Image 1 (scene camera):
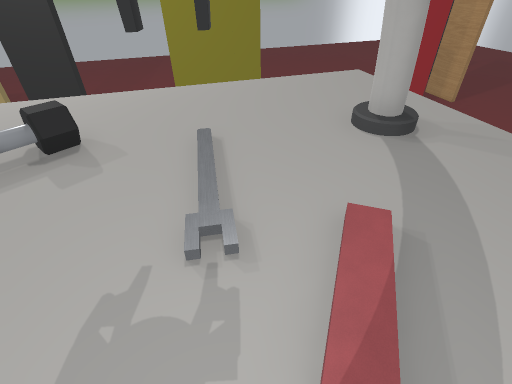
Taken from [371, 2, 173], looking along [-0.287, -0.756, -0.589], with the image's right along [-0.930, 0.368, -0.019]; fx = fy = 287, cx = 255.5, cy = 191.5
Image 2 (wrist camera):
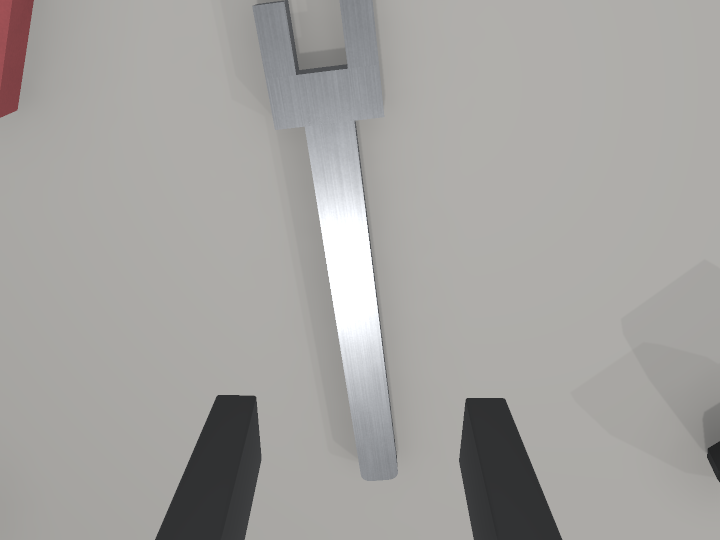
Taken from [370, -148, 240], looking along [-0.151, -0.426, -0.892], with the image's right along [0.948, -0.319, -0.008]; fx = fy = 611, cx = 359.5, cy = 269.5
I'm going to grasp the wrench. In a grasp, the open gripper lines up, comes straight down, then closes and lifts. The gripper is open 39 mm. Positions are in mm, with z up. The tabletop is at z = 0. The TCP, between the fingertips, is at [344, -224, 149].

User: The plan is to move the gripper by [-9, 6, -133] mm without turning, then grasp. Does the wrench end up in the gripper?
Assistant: No

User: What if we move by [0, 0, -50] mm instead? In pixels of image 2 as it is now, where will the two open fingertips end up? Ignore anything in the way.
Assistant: [288, 300] and [435, 301]

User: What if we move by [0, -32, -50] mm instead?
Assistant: [329, 391] and [464, 392]

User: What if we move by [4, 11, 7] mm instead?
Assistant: [250, 406] and [475, 409]
